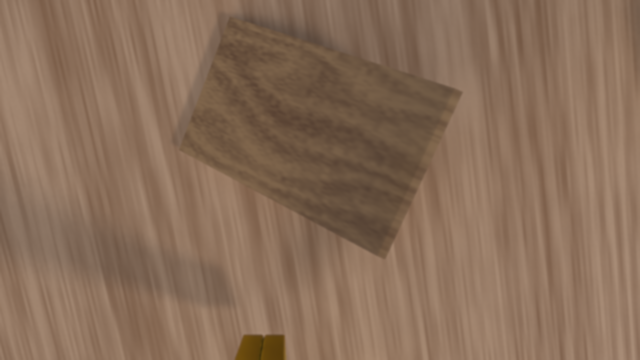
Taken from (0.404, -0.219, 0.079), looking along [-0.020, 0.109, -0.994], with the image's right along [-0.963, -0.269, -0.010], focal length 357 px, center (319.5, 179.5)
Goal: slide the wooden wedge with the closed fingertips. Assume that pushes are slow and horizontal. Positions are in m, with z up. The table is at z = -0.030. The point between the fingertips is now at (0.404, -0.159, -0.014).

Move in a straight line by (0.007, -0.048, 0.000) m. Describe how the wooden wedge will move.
It slides, and turns clockwise by about 10° (seen from above).

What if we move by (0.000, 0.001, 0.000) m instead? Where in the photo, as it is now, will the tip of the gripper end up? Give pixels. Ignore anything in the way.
(263, 351)

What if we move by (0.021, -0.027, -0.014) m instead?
(227, 226)
